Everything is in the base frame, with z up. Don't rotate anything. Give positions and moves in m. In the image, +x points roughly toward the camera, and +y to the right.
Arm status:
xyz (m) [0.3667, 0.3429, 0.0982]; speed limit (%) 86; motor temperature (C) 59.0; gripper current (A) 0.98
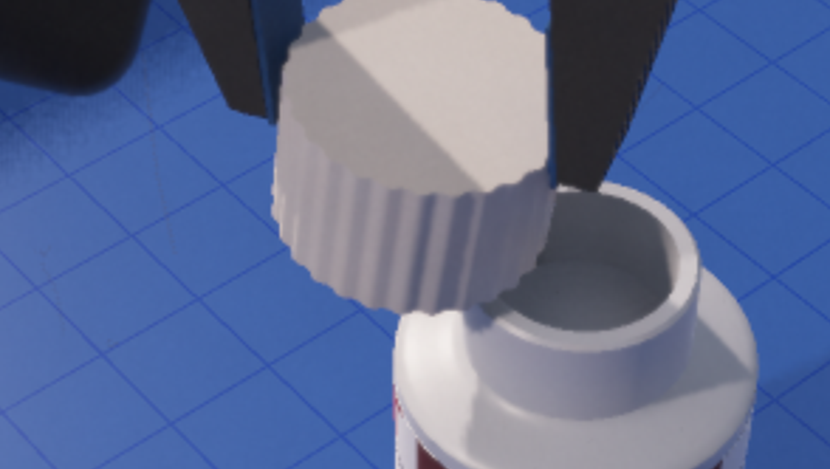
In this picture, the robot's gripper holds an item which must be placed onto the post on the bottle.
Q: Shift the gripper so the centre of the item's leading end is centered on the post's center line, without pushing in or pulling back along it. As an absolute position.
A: [0.3687, 0.3649, 0.0982]
